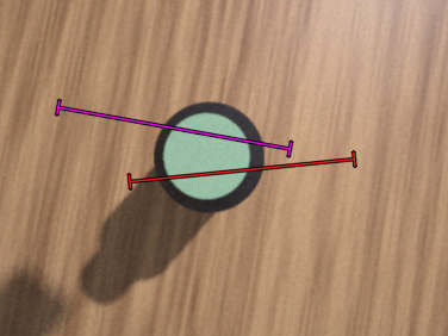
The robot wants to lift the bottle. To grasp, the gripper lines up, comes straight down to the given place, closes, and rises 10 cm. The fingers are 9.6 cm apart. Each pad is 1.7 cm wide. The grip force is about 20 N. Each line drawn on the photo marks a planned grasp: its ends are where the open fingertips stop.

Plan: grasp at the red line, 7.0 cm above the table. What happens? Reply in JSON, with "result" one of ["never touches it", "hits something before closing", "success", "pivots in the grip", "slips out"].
{"result": "success"}
